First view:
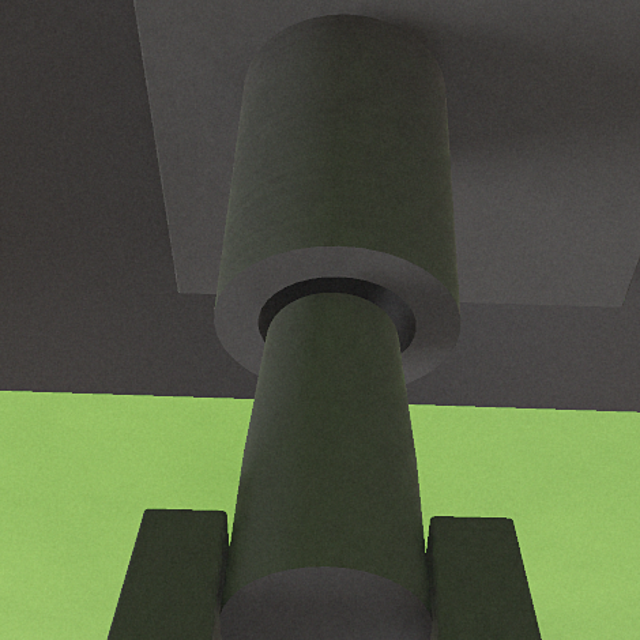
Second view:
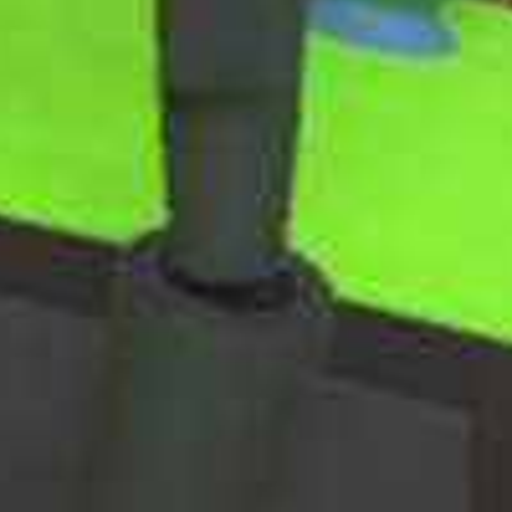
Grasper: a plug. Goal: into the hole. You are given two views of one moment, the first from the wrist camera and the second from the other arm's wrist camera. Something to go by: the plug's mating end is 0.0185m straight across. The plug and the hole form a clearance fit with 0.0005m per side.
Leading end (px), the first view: (332, 342)
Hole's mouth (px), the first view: (336, 327)
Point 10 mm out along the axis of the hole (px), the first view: (334, 396)
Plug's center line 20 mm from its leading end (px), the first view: (329, 474)
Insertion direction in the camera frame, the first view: [0.03, -0.74, 0.67]
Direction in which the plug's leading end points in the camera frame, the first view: [0.02, -0.61, 0.79]
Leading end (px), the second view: (227, 256)
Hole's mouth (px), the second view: (229, 274)
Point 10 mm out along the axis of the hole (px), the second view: (244, 210)
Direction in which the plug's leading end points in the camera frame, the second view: [0.04, 0.87, 0.50]
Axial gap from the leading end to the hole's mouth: 3.0 mm
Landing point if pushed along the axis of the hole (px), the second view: (222, 274)
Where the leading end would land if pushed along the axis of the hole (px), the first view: (333, 322)
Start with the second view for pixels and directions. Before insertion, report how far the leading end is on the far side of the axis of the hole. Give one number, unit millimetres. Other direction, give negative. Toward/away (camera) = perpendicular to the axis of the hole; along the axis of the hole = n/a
-0.5
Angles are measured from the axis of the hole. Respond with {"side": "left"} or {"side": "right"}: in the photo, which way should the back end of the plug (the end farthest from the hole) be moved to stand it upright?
{"side": "right"}
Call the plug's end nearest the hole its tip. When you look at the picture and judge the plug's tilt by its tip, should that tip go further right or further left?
The tip should go further left.
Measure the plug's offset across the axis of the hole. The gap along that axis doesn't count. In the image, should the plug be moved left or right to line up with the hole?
Right
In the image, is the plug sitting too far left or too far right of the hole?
Left
